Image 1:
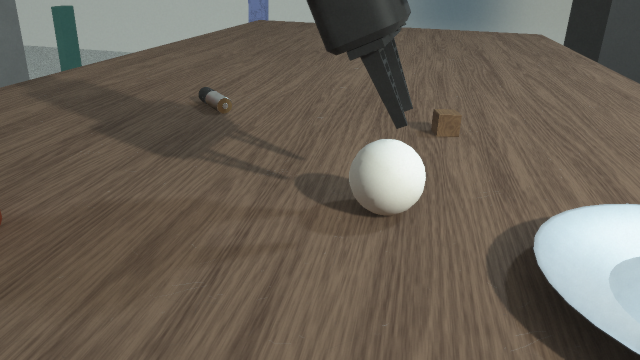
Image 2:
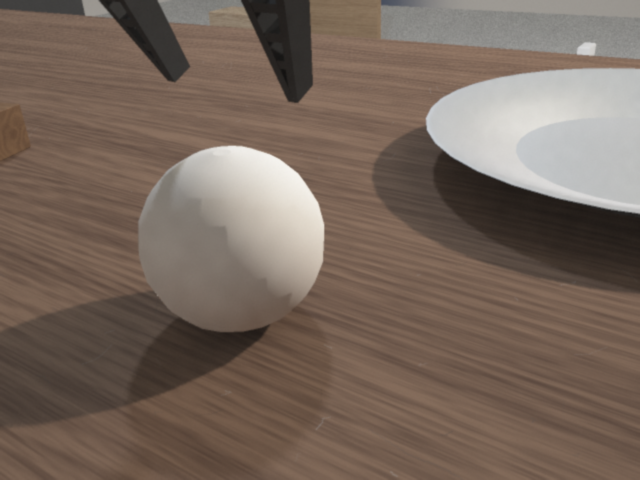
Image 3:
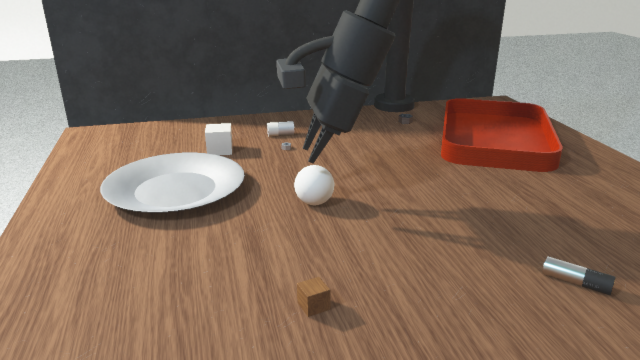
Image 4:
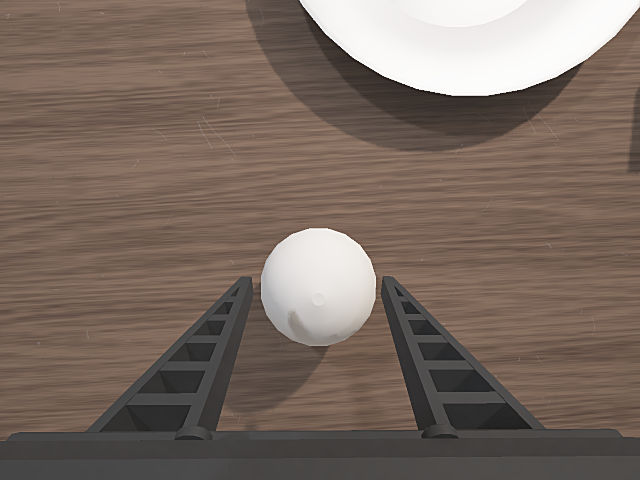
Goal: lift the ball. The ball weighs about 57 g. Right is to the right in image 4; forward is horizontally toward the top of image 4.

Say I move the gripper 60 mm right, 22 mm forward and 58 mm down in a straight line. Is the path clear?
No.
